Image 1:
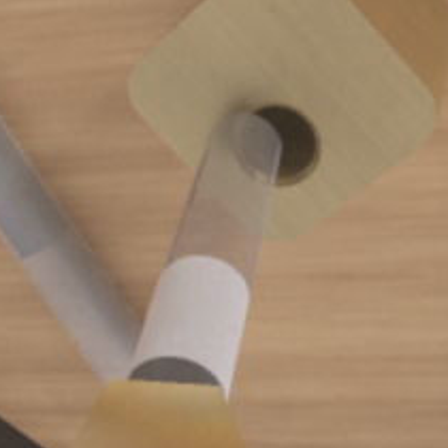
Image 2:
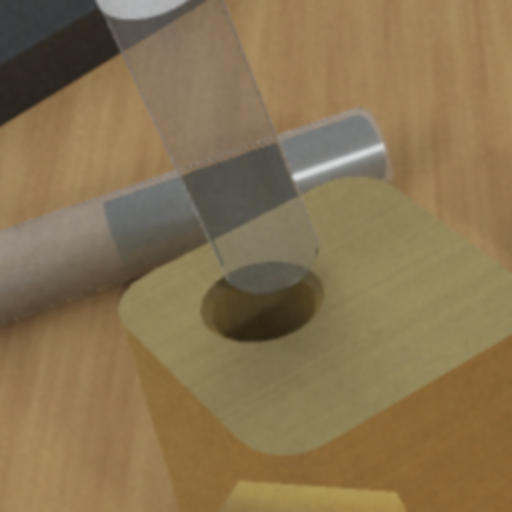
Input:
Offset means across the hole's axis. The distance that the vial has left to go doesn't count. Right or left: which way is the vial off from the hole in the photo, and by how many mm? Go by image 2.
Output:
Right, 2.5 mm
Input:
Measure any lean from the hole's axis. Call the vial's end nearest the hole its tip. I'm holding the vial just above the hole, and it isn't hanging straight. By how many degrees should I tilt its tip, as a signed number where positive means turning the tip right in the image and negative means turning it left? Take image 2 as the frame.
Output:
-8.1°
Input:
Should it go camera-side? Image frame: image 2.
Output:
Yes.
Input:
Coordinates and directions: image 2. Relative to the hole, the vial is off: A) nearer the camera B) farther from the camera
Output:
B
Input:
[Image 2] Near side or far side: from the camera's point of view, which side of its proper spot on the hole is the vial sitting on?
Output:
Far side
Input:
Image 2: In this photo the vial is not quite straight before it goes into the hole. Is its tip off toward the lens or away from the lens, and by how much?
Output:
Away from the lens, 4.3°
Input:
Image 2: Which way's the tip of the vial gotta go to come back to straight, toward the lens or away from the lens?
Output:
Toward
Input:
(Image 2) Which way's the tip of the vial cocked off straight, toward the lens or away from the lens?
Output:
Away
